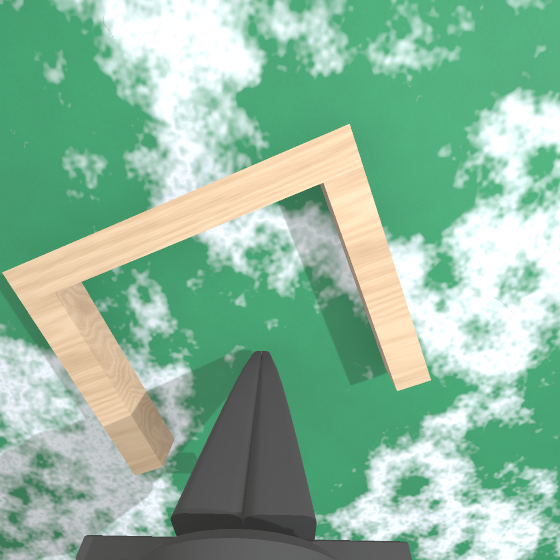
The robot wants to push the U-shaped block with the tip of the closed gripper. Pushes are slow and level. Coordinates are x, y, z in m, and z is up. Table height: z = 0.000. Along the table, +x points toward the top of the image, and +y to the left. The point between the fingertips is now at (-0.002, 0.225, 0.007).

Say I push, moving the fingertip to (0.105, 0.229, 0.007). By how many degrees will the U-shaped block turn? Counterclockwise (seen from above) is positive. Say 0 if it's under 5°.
11
